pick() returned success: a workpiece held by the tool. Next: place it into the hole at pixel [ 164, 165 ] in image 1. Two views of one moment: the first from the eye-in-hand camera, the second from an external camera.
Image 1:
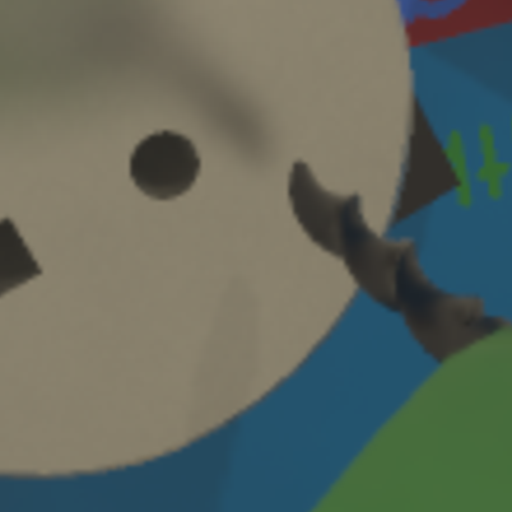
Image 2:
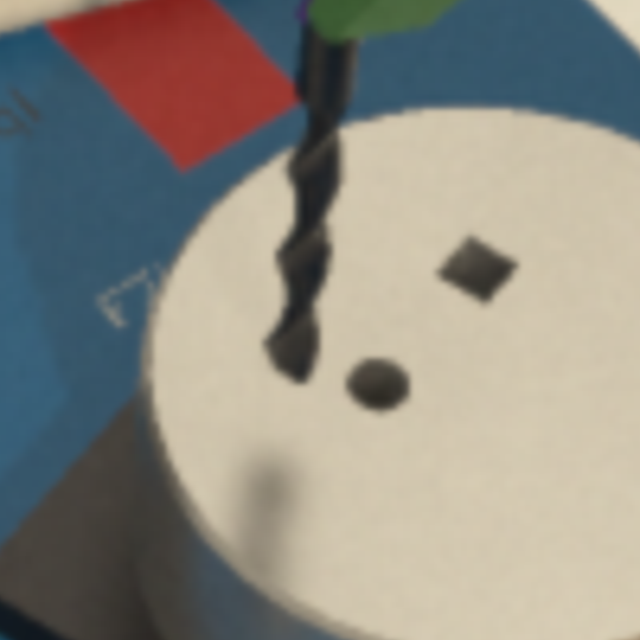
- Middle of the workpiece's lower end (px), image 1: [304, 189]
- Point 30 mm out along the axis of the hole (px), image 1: [262, 279]
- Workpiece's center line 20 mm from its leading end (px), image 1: [387, 264]
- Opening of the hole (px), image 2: [378, 385]
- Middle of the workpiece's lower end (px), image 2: [288, 365]
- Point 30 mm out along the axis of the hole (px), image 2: [408, 176]
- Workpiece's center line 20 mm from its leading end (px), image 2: [306, 225]
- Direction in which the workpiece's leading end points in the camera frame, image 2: [-0.02, 0.48, 0.88]
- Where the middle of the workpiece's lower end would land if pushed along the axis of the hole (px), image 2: [281, 418]
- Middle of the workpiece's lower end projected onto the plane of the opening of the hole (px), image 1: [277, 163]

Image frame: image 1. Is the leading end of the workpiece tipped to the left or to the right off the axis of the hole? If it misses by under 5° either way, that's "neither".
neither

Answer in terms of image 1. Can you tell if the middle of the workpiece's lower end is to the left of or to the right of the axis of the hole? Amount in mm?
9 mm right
